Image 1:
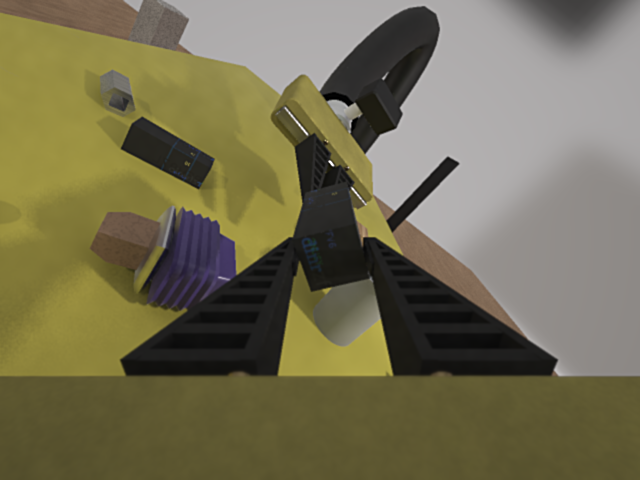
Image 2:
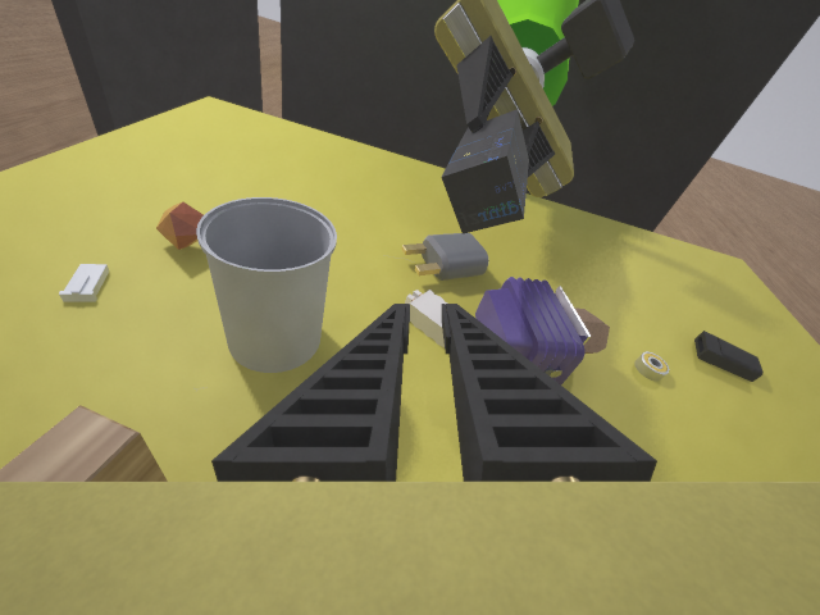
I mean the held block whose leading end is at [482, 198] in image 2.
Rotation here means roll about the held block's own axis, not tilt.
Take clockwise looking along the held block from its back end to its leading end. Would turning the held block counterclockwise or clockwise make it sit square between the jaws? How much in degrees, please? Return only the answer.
Clockwise, 16°
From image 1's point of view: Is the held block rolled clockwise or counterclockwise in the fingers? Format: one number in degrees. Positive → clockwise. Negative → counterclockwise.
-16
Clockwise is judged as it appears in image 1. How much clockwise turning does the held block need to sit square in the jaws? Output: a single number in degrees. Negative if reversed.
16
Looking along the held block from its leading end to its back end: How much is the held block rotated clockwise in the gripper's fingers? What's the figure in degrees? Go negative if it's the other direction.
16
